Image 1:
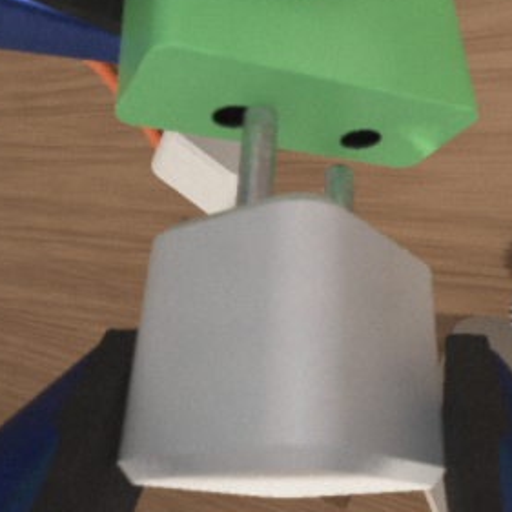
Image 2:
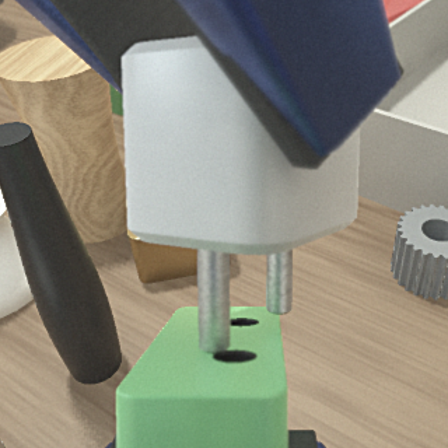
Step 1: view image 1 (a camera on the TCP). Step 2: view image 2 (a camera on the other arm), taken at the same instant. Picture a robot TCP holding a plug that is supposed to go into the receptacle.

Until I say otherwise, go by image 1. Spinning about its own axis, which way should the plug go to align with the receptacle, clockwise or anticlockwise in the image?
It should go anticlockwise.

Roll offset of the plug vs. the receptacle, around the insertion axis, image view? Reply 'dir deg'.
cw 29

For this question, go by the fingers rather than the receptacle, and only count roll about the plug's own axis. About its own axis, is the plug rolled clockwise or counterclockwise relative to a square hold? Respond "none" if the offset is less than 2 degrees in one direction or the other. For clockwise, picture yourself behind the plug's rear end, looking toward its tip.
counterclockwise

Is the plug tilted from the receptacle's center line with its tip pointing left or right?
right

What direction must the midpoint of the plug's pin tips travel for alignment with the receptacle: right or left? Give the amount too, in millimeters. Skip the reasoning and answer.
left, 0.1 mm

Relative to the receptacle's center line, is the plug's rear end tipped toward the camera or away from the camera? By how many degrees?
toward, 2 degrees

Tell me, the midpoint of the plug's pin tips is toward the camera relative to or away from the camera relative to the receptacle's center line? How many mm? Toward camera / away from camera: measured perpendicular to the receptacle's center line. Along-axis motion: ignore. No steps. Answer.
away, 2.0 mm

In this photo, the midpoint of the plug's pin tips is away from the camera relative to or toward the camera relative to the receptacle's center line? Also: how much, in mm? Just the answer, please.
away, 2.0 mm
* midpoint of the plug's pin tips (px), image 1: [302, 142]
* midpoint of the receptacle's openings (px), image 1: [300, 128]
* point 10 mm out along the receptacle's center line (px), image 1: [305, 197]
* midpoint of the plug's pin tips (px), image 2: [250, 328]
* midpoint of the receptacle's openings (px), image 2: [238, 337]
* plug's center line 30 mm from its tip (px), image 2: [250, 130]
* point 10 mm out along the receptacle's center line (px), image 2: [238, 271]
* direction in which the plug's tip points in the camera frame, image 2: [-0.01, 0.99, 0.16]
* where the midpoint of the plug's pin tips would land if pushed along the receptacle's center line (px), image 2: [250, 335]
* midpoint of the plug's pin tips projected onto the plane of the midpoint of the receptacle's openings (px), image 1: [302, 135]

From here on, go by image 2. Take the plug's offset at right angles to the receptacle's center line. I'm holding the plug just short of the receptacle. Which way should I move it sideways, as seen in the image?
Left.

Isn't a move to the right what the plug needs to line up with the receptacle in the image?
No
